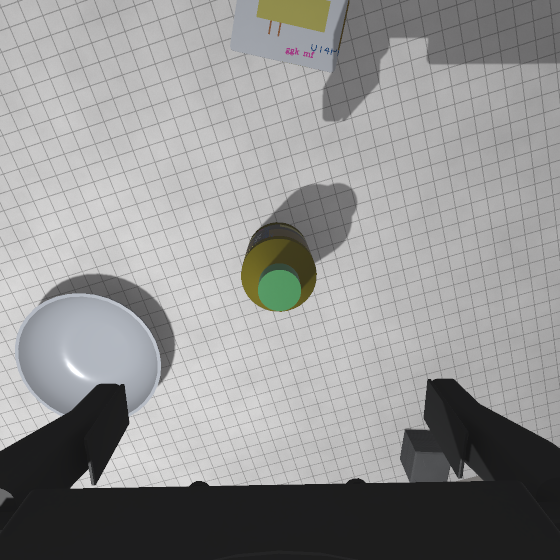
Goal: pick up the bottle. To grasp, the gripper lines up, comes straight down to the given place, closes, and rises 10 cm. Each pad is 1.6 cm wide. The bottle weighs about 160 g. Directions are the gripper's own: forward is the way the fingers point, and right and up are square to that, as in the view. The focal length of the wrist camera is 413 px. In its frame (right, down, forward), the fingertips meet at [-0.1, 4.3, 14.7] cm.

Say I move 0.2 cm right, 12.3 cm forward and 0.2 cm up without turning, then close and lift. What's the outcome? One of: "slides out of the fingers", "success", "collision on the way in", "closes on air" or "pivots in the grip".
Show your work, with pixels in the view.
Open fingertips: [195, 290] and [361, 288]
Their height above the table: 11.7 cm
Way in: clear.
Between the pads: nothing. They close 0.2 cm short of it.
Answer: closes on air
